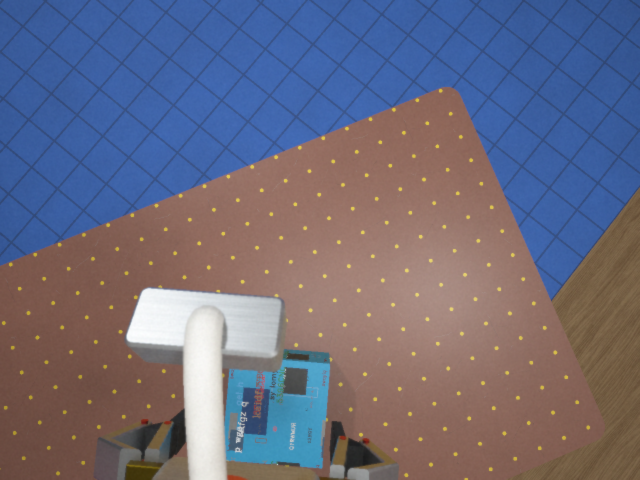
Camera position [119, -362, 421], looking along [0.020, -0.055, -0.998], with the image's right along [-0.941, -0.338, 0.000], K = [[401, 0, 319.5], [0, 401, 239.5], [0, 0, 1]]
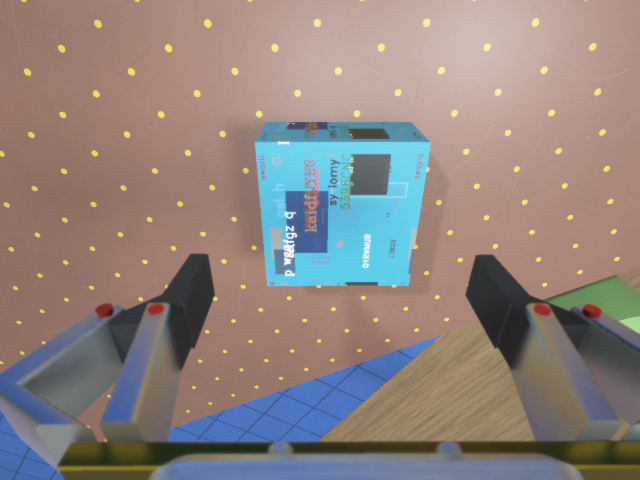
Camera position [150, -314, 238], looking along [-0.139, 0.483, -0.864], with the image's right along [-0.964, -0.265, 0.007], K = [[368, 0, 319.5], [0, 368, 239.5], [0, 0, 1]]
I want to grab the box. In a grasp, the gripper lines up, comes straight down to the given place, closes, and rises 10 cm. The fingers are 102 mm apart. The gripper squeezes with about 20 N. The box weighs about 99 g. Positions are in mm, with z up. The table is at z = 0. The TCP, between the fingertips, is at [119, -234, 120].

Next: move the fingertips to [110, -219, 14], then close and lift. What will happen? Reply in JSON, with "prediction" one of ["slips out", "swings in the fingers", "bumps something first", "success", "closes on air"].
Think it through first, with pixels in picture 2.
Open fingertips: [261, 201] and [414, 202]
Their height above the table: 14 mm
Way in: clear.
The fingers overlap it by 32 mm from their tips.
Width at the pads: 91 mm
Once gripped, the pads press on it head-on.
Weight: about 99 g
Center of mass: [338, 205], 2 mm horizontally from the middle of where it's gripped
The pads can hold that.
Answer: {"prediction": "success"}

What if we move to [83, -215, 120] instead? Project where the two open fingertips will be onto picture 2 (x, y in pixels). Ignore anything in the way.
[289, 326] and [524, 326]

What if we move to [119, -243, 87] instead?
[231, 217] and [453, 218]
